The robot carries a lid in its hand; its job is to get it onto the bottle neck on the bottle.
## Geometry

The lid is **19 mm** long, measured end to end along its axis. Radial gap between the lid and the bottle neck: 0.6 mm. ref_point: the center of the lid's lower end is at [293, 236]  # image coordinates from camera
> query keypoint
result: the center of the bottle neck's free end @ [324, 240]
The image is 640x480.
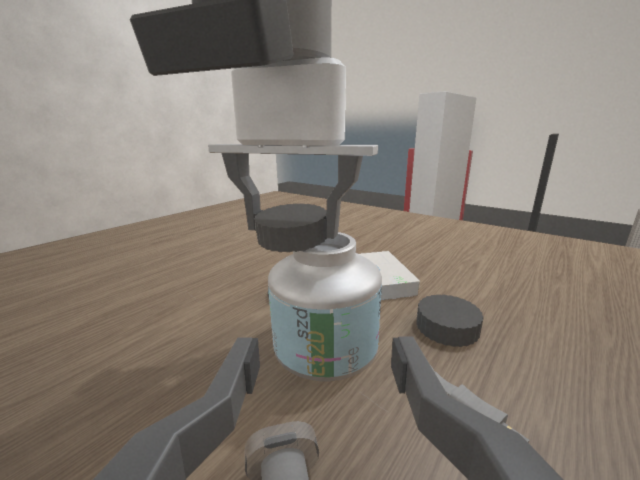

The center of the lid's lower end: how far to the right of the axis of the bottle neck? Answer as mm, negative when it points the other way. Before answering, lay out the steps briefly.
Leading end at [293, 236], bottle neck at [324, 240]
Gap along the axis ≈ 2.3 mm
Pushed straight on, it lands at [293, 239]
Its miss has a component of 30.8 px left
Scale that way ≈ 1.26 px/mm
Offset = 30.8 / 1.26 = 24.4 mm
=> -24.4

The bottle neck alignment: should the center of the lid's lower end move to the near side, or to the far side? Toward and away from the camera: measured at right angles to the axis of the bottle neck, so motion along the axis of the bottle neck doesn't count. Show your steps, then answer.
Leading end at [293, 236], bottle neck at [324, 240]
Gap along the axis ≈ 2.3 mm
Pushed straight on, it lands at [293, 239]
Its miss has a component of 2.5 px to the far side
Scale that way ≈ 0.44 px/mm
Offset = 2.5 / 0.44 = 5.7 mm
=> Near side

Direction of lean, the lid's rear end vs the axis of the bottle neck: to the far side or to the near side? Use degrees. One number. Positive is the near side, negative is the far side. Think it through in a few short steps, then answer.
If it were straight, the lid would be seen about 70° from end-on
It's seen about 67° from end-on
Its rear end leans 70 - 67 = 3° to the near side, so its leading end points to the far side
=> 3
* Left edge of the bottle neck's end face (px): [293, 241]
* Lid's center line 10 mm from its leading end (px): [291, 225]
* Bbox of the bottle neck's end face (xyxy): [294, 231, 354, 252]
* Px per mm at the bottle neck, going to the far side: 0.5
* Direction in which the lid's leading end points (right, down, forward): [0.06, 0.91, 0.41]
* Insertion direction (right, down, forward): [0.02, 0.94, 0.35]
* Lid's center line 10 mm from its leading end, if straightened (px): [292, 224]
